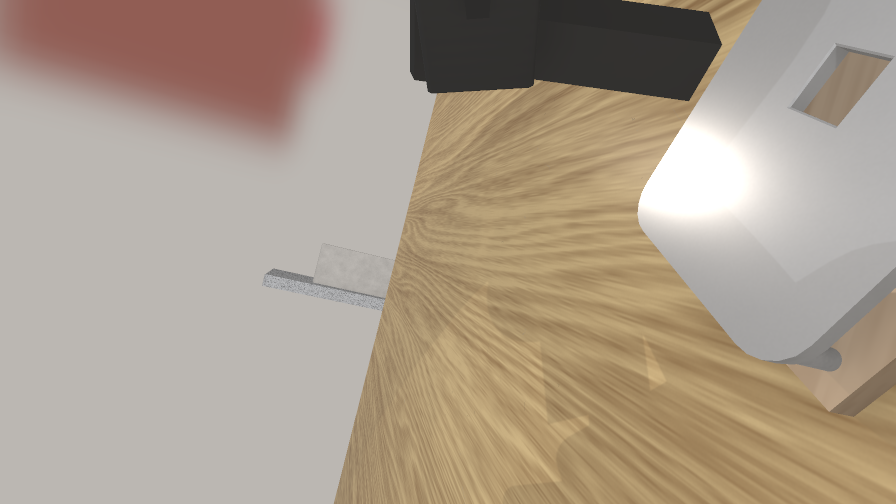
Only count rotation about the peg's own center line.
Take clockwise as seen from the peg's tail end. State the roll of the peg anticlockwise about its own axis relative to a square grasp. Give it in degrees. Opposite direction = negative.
1

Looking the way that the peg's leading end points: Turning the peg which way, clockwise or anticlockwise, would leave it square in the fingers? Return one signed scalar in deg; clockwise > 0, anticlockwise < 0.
1
